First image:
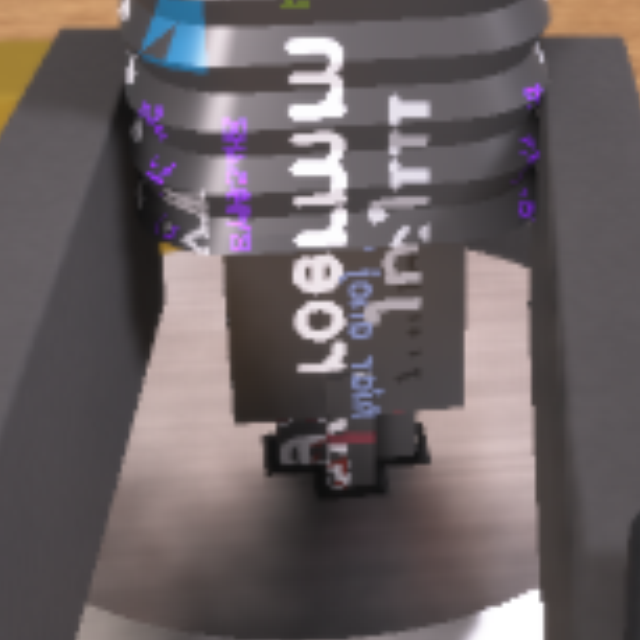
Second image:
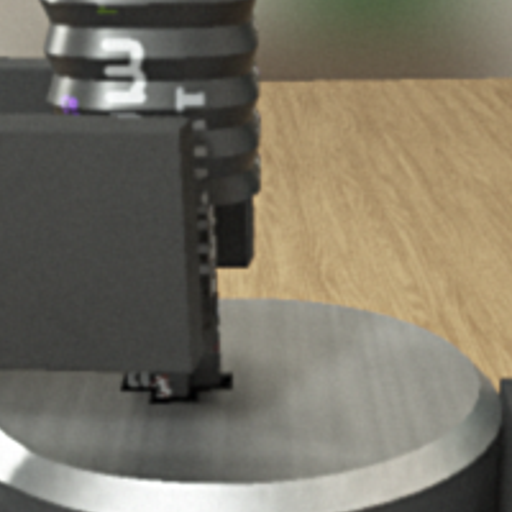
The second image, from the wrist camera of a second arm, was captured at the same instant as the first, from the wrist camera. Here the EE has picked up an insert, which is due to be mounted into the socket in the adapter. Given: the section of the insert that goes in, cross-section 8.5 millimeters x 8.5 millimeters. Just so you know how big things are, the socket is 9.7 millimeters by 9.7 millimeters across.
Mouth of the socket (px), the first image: [345, 449]
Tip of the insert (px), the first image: [346, 448]
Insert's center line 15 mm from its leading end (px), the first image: [340, 239]
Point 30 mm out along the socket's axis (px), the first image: [335, 1]
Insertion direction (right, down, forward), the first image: [-0.01, 0.85, 0.52]
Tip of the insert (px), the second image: [175, 380]
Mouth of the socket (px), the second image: [177, 382]
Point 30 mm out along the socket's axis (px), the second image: [158, 40]
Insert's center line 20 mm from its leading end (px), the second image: [163, 162]
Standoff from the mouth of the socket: 0 mm
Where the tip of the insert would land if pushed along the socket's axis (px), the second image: [175, 382]
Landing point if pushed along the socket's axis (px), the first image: [346, 450]
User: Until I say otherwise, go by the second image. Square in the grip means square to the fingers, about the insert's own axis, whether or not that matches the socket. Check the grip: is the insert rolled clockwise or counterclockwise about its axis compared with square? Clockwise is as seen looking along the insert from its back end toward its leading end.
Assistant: Counterclockwise
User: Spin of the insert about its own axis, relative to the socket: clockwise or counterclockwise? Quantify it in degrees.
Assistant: 0 deg
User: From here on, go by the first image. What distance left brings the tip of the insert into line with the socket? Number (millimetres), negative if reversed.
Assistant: 0
